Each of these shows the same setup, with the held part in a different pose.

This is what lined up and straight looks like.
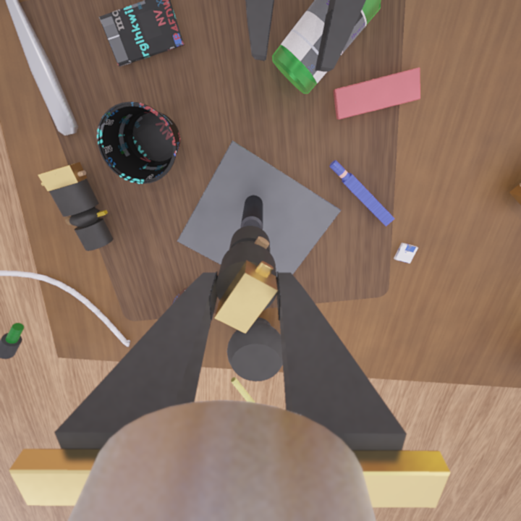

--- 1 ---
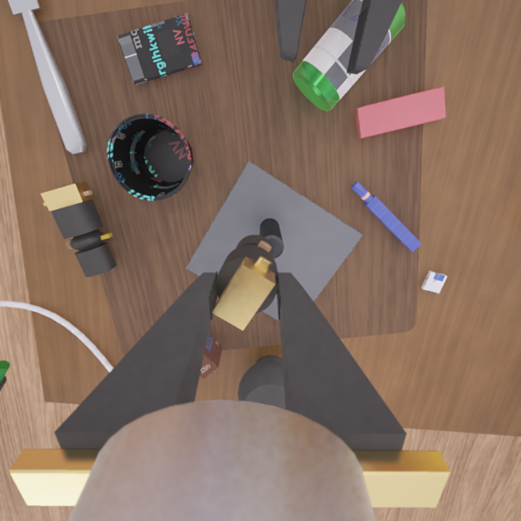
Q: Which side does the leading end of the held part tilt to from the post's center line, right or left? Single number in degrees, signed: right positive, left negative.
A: 3
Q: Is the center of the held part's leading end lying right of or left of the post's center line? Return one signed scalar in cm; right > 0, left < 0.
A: -1.08
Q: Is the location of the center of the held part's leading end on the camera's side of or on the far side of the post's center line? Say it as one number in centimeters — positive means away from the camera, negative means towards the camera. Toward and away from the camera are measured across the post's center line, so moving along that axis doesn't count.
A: 0.29
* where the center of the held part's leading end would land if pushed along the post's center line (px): (254, 252)
